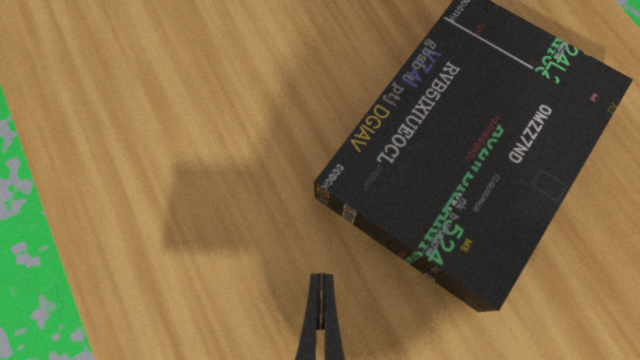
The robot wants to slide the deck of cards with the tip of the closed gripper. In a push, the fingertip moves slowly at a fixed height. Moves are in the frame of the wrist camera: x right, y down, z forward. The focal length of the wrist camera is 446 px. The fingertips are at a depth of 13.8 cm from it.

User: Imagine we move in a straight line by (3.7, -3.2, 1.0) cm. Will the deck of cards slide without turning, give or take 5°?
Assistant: Yes.

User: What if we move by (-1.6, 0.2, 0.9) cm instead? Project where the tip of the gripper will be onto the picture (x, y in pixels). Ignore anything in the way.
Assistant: (273, 277)

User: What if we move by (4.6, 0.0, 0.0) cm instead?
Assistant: (470, 278)
